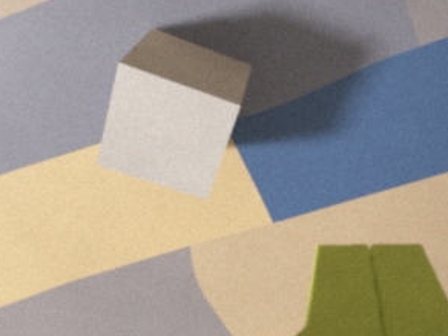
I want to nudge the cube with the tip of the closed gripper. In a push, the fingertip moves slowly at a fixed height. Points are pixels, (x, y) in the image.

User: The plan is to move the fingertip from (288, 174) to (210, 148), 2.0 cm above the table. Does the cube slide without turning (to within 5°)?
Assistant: No.
